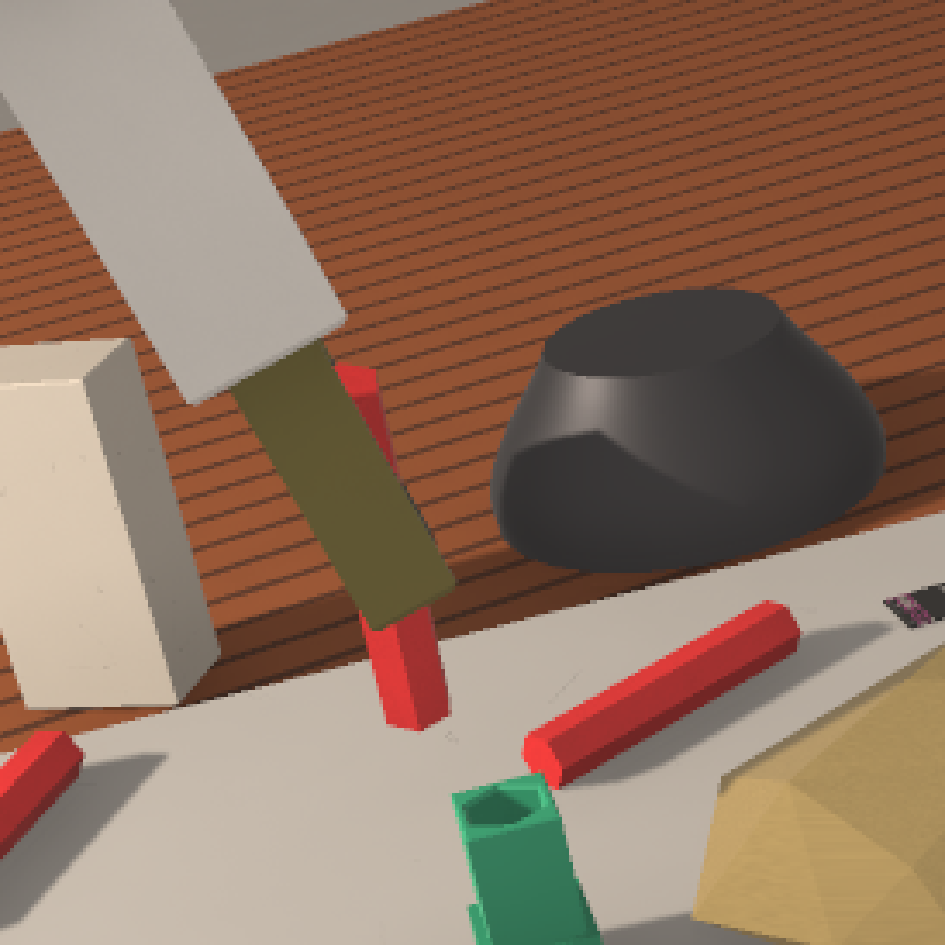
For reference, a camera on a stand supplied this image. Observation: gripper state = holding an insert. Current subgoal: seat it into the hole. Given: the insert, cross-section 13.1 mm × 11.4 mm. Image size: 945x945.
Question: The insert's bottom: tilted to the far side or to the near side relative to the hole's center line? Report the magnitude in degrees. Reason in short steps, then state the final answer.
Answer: If it were straight, the insert would be seen about 65° from end-on
It's seen about 49° from end-on
Its tail end leans 65 - 49 = 16° to the near side, so its bottom points to the far side
Answer: far side, 16 deg
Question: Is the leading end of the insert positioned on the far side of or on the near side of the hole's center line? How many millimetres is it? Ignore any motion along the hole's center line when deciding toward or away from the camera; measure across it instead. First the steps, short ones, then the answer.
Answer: Bottom at [417, 707], hole at [504, 804]
Gap along the axis ≈ 20.8 mm
Pushed straight in, it lands at [443, 809]
Its miss has a component of 8.9 px to the far side
Scale that way ≈ 2.51 px/mm
Offset = 8.9 / 2.51 = 3.5 mm
Answer: far side, 3.5 mm
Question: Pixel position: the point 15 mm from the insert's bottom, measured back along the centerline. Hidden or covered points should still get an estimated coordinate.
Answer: [402, 643]
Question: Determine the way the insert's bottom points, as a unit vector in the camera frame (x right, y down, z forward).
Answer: [0.06, 0.68, 0.73]
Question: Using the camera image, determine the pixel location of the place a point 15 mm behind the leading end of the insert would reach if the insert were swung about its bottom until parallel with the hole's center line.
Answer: [398, 631]
